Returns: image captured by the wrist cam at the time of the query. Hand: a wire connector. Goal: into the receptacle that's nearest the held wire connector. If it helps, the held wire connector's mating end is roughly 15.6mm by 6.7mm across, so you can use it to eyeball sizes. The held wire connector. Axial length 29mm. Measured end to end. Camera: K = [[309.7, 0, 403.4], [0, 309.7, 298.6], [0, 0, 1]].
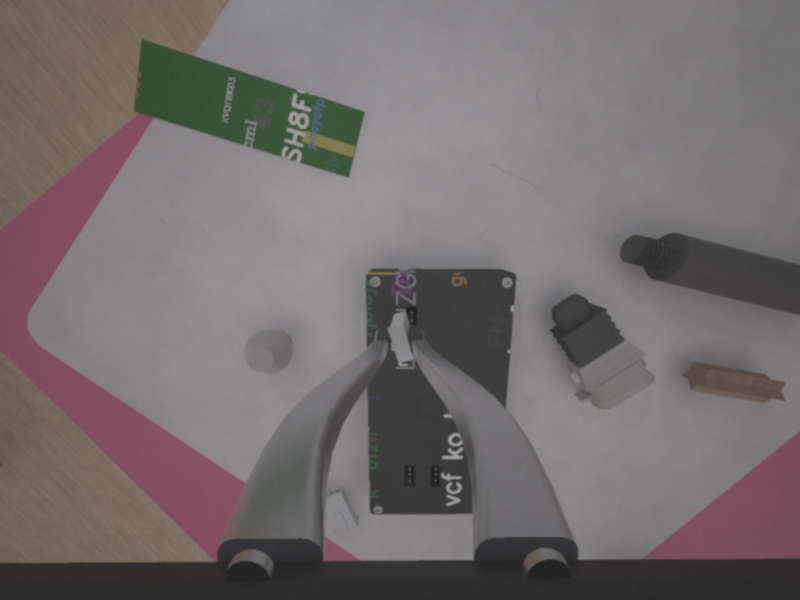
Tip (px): x=403, y=325
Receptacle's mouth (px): x=411, y=320
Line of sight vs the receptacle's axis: 16°
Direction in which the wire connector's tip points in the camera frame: [0.05, -0.21, 0.98]
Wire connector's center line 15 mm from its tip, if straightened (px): x=404, y=334
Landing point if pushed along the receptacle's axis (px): x=403, y=322
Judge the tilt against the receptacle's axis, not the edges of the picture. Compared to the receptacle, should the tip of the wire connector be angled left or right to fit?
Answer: Left.
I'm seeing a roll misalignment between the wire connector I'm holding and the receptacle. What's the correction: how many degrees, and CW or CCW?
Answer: 17° CW
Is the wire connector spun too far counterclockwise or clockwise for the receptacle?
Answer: Counterclockwise
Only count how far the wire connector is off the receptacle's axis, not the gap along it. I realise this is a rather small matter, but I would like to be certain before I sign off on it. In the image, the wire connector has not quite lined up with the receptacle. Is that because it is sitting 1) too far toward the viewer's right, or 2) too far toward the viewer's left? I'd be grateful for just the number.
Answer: 2
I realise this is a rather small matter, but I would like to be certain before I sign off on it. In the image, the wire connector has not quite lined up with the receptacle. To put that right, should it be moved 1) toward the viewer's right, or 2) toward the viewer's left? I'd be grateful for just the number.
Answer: 1
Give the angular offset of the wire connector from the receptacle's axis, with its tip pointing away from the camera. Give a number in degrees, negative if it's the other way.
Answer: 0
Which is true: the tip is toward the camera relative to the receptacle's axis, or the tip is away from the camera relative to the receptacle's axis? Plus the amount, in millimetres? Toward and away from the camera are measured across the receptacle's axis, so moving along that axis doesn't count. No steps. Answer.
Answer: 0.7 mm away
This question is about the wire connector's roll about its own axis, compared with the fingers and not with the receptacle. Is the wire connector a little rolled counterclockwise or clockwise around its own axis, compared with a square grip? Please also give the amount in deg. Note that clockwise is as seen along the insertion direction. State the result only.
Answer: 17° counterclockwise
